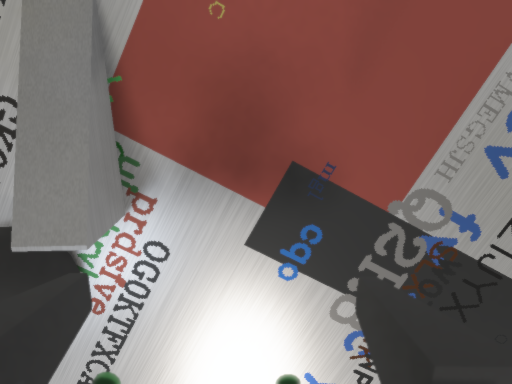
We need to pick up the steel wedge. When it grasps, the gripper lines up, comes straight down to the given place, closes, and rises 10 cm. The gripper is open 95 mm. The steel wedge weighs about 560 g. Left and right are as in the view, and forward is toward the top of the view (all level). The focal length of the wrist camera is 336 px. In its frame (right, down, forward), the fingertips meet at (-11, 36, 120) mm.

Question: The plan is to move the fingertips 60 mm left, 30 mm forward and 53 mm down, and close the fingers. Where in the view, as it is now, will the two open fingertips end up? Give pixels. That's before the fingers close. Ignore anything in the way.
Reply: (8, 175) and (206, 177)

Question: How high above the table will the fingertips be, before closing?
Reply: 9 mm

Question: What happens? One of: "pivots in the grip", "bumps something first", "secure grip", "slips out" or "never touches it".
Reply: secure grip

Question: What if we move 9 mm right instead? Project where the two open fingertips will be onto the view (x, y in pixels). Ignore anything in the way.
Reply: (115, 290) and (380, 293)
